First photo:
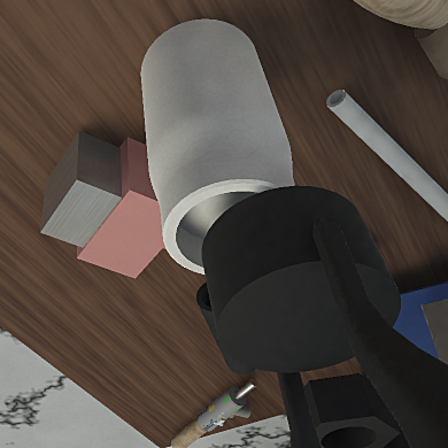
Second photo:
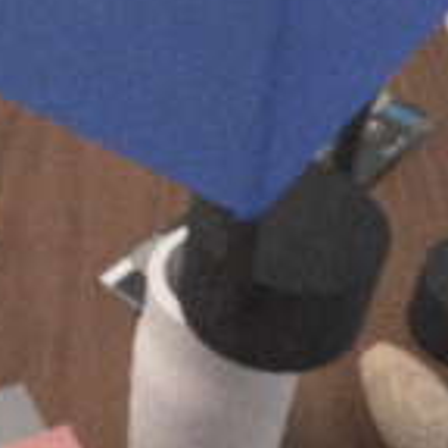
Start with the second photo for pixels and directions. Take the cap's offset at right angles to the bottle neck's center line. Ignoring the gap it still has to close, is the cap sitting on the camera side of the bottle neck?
Yes
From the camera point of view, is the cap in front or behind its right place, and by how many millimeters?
In front, 6.2 mm
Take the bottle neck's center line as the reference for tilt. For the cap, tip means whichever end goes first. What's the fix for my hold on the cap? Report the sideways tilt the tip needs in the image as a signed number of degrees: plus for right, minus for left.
2°
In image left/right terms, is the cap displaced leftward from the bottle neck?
No
